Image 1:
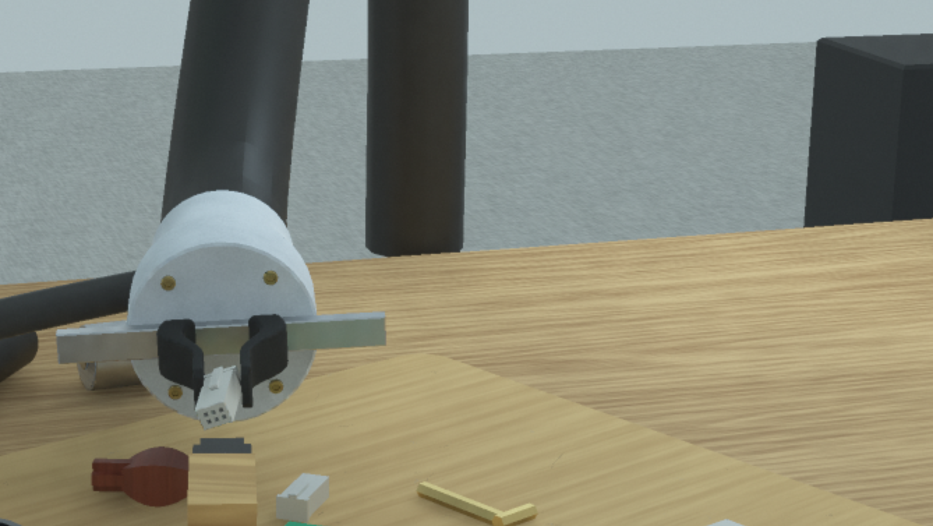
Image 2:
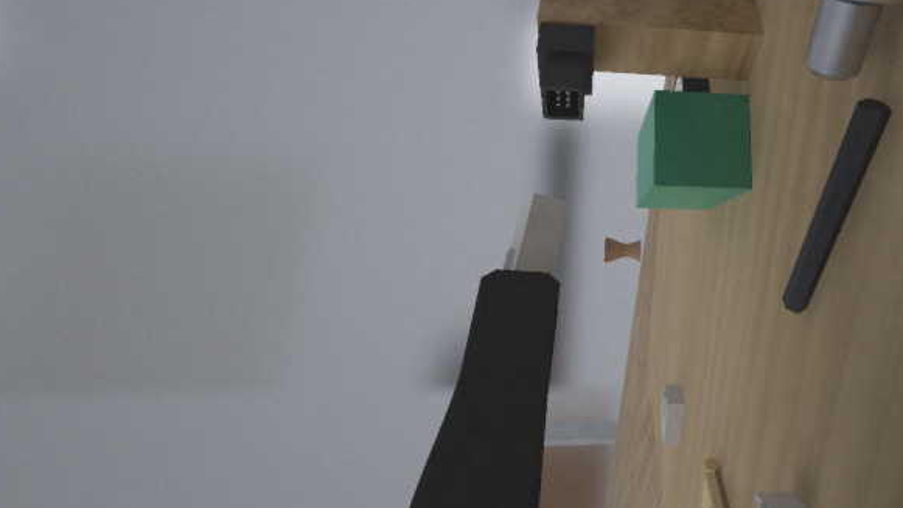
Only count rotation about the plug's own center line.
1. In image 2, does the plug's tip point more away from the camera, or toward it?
away
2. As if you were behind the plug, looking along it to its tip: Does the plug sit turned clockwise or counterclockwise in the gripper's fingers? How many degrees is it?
clockwise, 19°
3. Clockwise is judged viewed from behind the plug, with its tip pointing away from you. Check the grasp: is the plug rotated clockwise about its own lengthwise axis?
yes
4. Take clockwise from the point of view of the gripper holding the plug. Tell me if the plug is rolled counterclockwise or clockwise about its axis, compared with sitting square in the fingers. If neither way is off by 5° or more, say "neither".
clockwise
